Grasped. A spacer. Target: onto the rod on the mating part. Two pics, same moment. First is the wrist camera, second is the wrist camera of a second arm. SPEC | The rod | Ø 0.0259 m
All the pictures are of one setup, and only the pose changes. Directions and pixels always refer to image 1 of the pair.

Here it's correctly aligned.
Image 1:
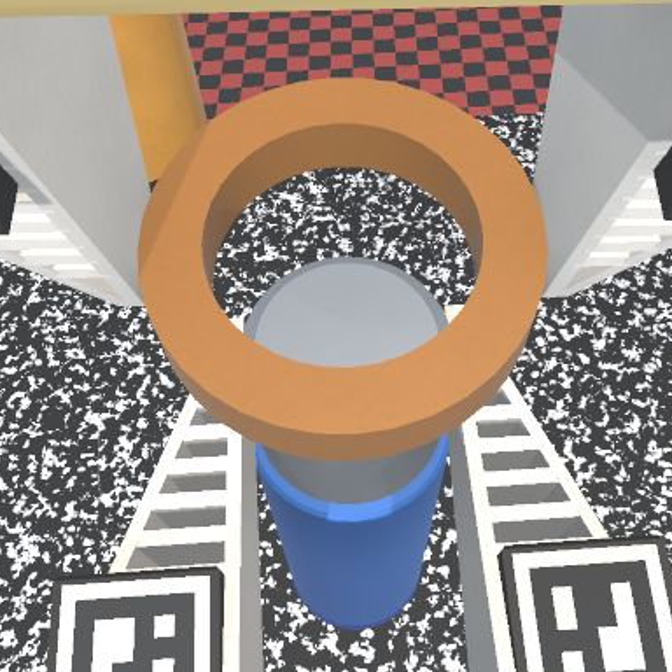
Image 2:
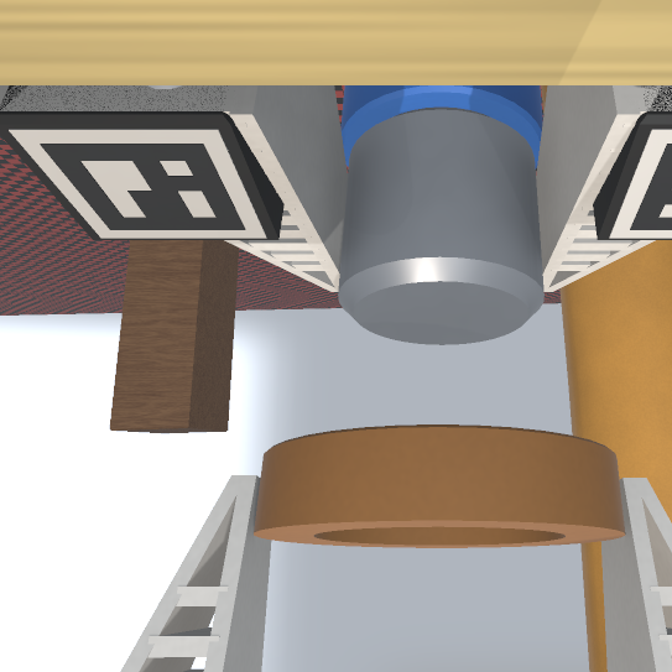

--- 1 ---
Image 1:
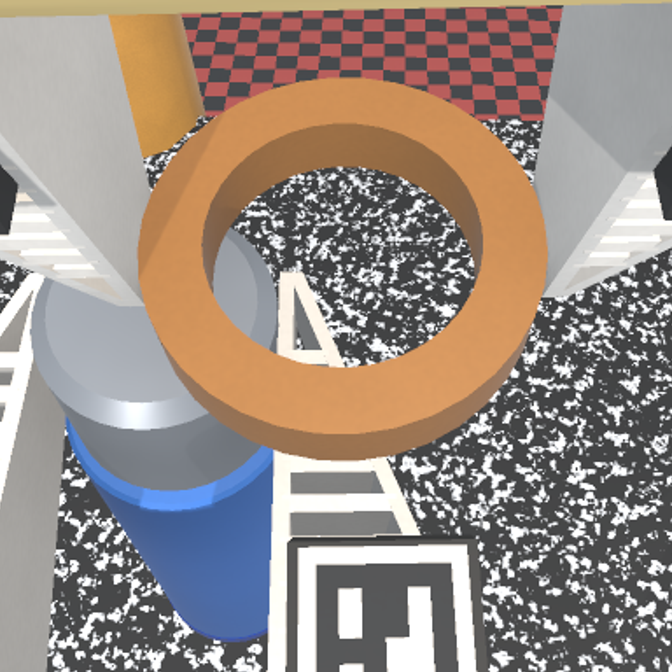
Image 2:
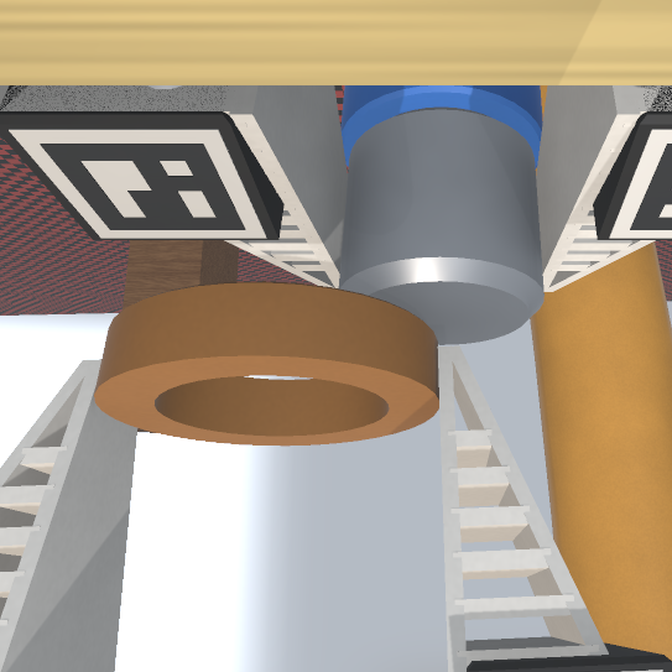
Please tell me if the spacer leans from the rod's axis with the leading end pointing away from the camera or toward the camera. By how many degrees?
away, 0.9°
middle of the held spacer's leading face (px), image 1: (344, 274)
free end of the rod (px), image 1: (152, 303)
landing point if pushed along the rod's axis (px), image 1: (343, 291)

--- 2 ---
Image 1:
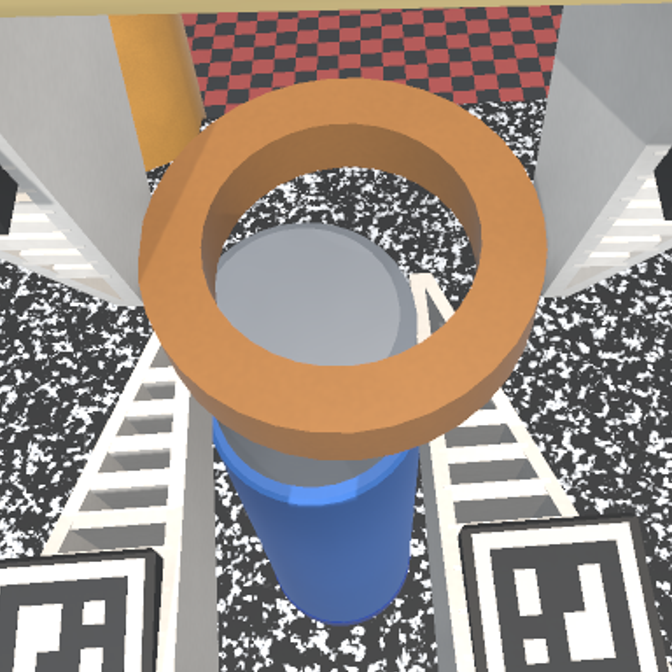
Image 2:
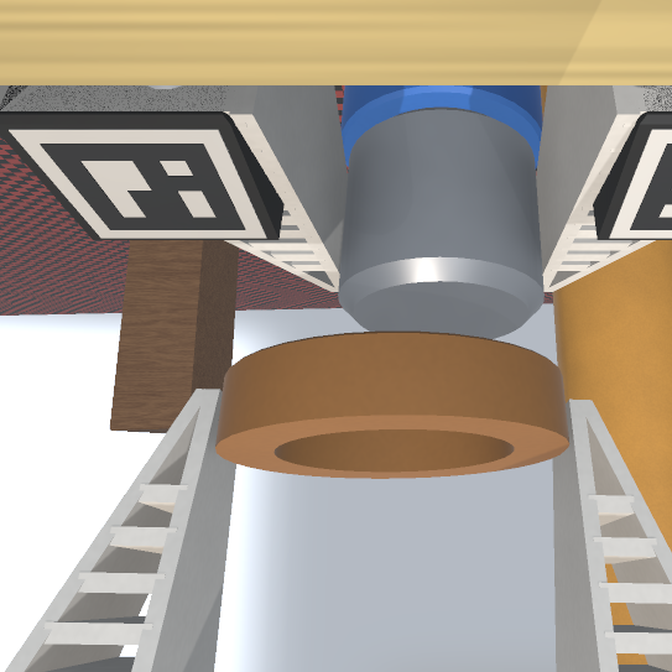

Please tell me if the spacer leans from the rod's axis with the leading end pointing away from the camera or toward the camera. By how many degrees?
toward, 0.5°
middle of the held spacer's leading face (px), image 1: (345, 274)
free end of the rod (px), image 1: (300, 313)
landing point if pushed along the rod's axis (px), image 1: (348, 312)

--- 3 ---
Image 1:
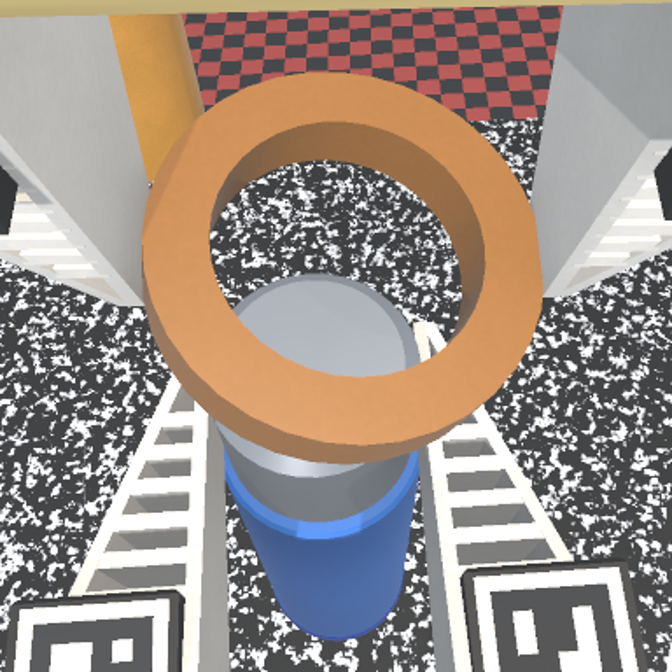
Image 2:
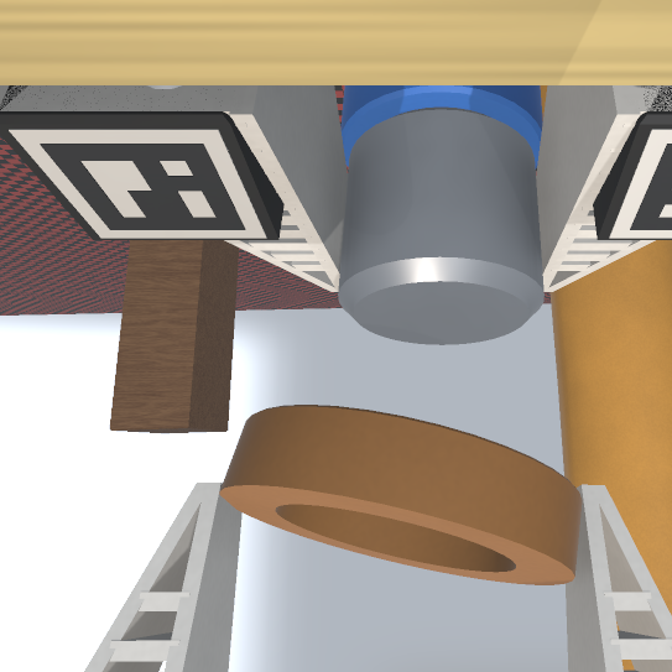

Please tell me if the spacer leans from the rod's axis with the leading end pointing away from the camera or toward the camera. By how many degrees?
away, 5.4°

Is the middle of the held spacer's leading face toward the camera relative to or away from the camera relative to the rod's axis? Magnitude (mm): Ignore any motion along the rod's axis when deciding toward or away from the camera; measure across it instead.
away, 2.0 mm
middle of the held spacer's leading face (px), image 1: (336, 273)
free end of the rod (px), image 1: (312, 362)
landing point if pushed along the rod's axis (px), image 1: (340, 344)
